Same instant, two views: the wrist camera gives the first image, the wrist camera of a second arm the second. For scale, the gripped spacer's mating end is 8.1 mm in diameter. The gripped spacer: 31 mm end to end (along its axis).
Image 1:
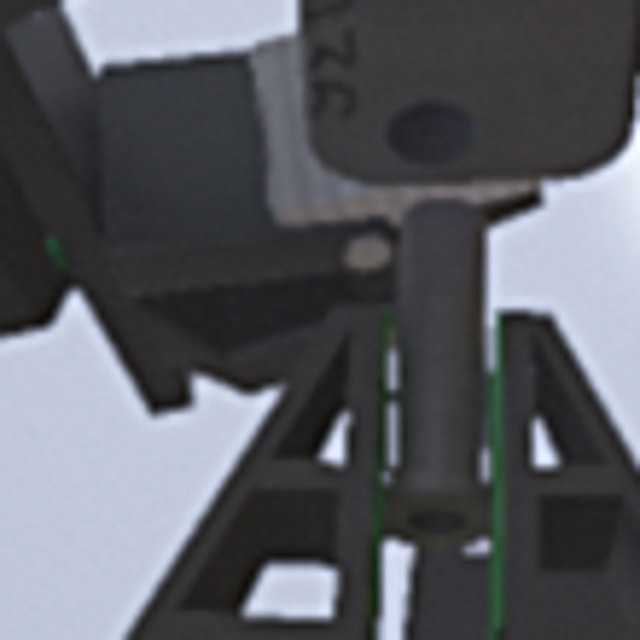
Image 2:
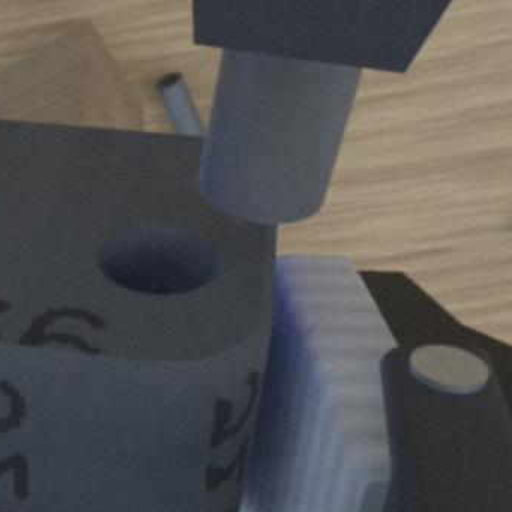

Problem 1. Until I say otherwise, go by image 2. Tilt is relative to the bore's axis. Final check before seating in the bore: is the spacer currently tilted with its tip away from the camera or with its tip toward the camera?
It is tilted with its tip 3° away from the camera.
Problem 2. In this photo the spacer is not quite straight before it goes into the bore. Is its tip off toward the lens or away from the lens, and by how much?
Away from the lens, 3°
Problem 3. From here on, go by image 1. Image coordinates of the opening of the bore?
(431, 134)
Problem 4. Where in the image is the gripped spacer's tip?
(444, 223)
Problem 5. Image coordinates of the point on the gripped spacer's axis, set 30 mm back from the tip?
(438, 510)
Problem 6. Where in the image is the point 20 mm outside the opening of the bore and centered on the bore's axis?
(440, 302)
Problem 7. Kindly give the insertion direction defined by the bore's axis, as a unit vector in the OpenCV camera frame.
[-0.03, -0.73, 0.68]
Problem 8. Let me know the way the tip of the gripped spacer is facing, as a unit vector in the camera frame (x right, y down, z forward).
[0.03, -0.78, 0.63]
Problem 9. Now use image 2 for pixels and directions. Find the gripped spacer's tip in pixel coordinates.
(261, 186)
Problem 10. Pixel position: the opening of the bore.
(158, 258)
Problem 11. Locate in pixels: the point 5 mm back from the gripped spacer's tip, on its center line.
(277, 117)
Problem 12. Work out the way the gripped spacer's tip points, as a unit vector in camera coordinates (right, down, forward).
[-0.04, 0.73, 0.68]
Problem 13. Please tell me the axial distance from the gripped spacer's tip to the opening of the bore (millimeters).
5.7 mm
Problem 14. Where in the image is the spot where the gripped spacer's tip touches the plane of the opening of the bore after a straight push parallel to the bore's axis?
(250, 259)
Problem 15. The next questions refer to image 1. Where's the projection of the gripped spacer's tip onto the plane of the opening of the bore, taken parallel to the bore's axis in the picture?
(441, 179)
